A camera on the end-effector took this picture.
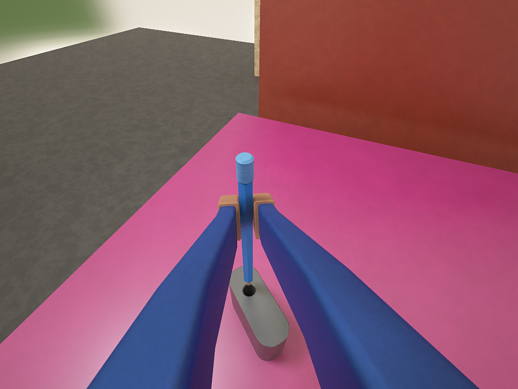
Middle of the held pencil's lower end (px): [248, 285]
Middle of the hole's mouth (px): [249, 289]
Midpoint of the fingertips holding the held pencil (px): [246, 211]
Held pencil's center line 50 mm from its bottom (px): [247, 255]
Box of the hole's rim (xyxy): [243, 284, 255, 295]
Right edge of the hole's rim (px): [255, 289]
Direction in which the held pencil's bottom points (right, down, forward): [-0.03, 0.69, 0.73]
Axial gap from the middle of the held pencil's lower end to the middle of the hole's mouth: 1.3 mm
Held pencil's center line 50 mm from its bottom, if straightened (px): [247, 254]
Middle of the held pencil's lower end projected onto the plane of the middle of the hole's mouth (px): [248, 286]

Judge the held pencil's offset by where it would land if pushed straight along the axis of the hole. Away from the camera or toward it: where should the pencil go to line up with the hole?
Toward it

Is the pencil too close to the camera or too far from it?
Too far

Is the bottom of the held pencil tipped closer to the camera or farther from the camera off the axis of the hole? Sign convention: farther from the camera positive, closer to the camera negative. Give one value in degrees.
1.2

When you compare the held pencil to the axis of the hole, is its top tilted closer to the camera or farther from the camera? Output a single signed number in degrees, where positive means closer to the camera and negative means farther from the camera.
1.2

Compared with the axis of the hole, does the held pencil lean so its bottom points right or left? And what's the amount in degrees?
Left, 0.1°
